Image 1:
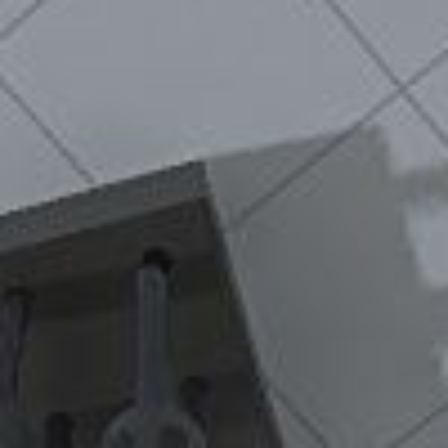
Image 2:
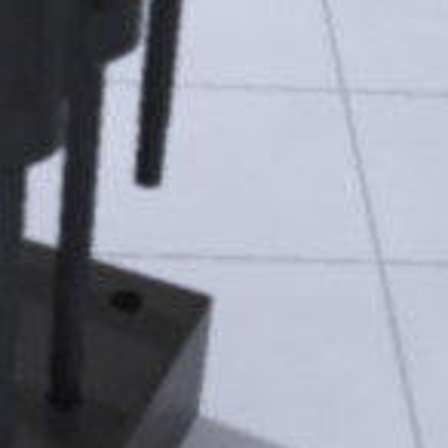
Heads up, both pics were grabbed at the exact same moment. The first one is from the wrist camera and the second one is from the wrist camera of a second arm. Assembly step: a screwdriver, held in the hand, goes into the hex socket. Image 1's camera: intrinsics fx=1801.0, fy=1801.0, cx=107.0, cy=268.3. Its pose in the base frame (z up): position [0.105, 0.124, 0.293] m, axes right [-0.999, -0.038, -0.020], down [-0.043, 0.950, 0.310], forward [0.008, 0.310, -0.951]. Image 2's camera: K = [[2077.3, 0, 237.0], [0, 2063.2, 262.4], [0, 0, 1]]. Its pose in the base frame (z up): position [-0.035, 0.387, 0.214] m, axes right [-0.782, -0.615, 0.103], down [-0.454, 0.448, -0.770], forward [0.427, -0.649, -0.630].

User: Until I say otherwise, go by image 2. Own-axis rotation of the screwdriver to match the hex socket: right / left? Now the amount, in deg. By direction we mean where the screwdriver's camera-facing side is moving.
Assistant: Unclear from this view: somewhere between 4 degrees left and 31 degrees right. A closer look or another angle would help.

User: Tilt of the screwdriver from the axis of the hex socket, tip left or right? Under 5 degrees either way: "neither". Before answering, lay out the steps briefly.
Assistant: Tip at (147, 181)
20 mm back along its center line: (159, 59)
If it were straight, that would be at (159, 59)
The difference has a component of 0.5 px right
At about 7.71 px/mm, that's 0.5 / 7.71 = 0.1 mm
Its tail end leans asin(0.1 / 20) = 0° that way
Answer: neither

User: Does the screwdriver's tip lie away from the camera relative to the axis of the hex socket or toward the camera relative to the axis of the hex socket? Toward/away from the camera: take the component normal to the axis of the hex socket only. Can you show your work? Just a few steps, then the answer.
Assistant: Image 2: tip at (147, 181), hex socket at (126, 300)
Image 1: tip at (151, 278), hex socket at (156, 262)
Let g be the gap along the axis, d the offset away from image 2's camera, and s the offset to the right in image 2
s ≈ 1.3 mm
In image 2 it looks 16.5 mm out along the axis: 0.76 g + 0.65 d = 16.5
In image 1 it looks 2.4 mm out along the axis: 0.31 g - 0.8 d - 0.52 s = 2.4
Solving: g = 18.8 mm, d = 3.4 mm
Answer: Away
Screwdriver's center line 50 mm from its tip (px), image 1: (153, 408)
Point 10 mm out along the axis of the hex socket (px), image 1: (156, 282)
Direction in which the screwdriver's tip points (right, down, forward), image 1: [0.02, -0.31, 0.95]
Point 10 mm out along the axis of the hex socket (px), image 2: (132, 245)
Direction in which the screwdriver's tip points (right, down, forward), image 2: [-0.11, 0.77, 0.63]
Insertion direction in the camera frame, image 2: [-0.10, 0.77, 0.63]
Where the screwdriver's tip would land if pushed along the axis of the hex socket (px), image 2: (137, 286)
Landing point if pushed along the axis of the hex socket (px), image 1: (150, 240)

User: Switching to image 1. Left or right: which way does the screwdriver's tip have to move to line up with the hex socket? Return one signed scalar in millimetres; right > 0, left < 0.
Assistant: 0.8

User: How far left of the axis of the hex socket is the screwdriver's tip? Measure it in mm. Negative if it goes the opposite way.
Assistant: 0.8
